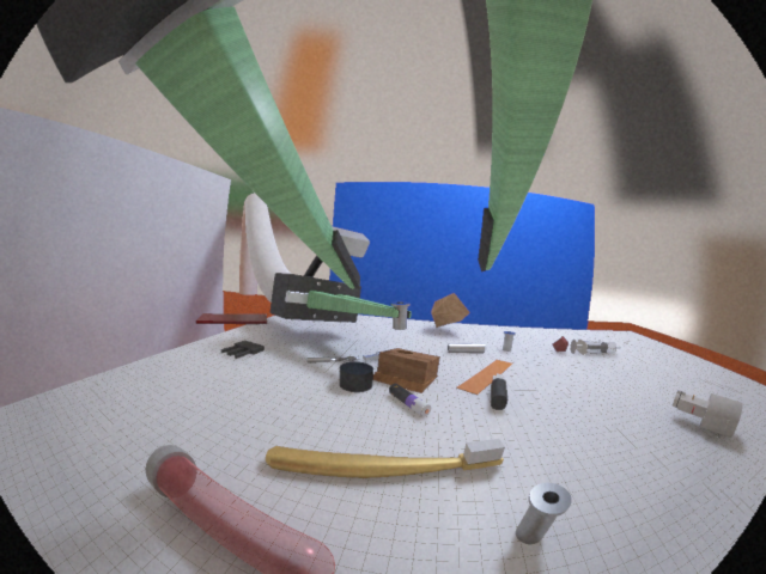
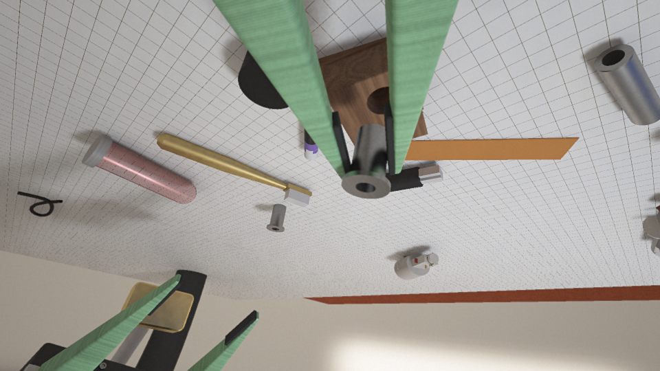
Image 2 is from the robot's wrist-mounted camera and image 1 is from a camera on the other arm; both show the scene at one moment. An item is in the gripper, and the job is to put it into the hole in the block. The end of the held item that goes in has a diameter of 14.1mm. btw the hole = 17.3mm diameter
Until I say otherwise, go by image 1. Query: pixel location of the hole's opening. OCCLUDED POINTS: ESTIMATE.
(404, 352)

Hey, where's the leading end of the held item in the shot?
(399, 328)

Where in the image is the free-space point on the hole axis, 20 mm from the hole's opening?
(407, 333)

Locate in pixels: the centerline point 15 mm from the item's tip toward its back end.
(400, 313)

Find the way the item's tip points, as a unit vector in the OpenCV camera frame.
[-0.01, 0.99, 0.15]

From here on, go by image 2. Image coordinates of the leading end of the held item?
(373, 134)

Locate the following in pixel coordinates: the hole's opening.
(384, 101)

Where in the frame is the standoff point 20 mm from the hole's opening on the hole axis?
(390, 132)

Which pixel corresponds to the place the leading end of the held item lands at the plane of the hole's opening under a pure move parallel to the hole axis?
(367, 96)

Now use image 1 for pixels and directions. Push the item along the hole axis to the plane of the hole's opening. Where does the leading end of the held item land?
(396, 351)

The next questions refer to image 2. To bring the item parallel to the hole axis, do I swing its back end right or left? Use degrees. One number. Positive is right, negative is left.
+13.2

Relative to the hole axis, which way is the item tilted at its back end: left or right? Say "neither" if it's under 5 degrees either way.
Left

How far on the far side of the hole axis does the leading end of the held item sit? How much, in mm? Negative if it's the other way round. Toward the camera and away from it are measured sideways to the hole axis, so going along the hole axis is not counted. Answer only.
-5.4

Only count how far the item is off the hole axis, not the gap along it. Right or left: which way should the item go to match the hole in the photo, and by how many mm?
Right, 7.4 mm

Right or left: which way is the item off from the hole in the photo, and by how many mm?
Left, 7.4 mm

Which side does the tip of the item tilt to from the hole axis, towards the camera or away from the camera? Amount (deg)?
1.3 degrees towards
